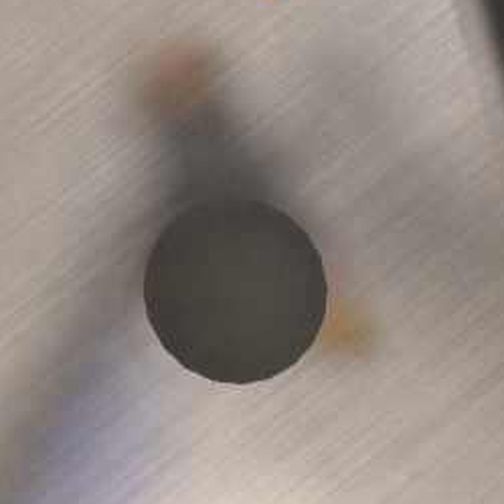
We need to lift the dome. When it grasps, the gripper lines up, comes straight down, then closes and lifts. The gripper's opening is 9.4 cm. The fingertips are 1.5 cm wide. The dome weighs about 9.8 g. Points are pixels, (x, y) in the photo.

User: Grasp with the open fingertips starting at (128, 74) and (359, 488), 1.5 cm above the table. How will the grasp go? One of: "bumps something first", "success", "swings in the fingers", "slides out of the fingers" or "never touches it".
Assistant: slides out of the fingers
